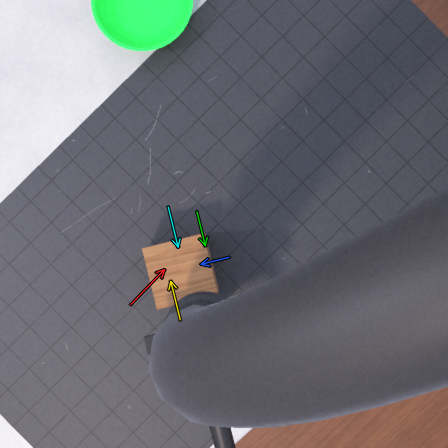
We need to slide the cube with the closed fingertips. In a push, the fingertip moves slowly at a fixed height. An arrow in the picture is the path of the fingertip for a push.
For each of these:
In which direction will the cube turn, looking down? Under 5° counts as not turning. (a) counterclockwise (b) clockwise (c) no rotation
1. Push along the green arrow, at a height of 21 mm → b
